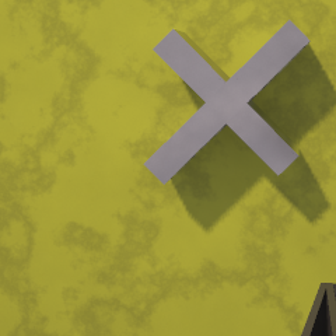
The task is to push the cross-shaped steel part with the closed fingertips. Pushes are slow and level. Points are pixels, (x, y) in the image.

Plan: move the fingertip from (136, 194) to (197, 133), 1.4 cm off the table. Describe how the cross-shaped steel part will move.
It slides along with almost no turn.
